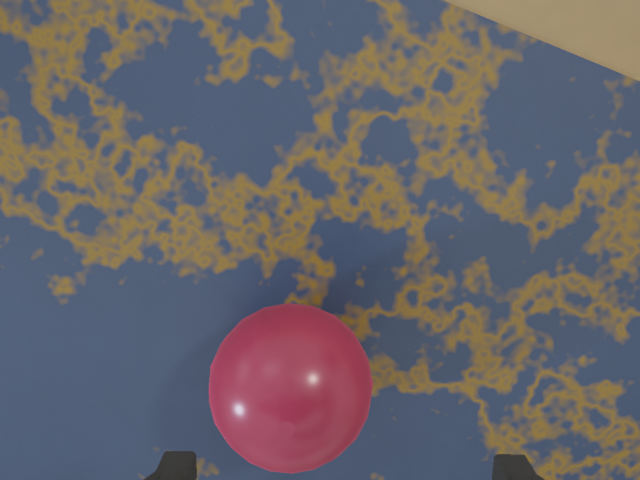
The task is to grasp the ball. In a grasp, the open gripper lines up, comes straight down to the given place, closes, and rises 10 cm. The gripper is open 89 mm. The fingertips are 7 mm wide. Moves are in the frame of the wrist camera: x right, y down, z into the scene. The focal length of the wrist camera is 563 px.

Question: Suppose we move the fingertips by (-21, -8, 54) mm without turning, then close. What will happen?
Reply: It's held firmly, and lifts cleanly.

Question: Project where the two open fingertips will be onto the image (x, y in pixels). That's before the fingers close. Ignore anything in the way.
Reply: (174, 389) and (398, 391)

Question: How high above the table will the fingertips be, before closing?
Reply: 39 mm

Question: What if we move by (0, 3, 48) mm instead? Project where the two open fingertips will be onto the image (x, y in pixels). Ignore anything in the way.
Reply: (224, 422) and (454, 424)

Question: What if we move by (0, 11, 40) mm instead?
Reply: (220, 452) and (459, 454)
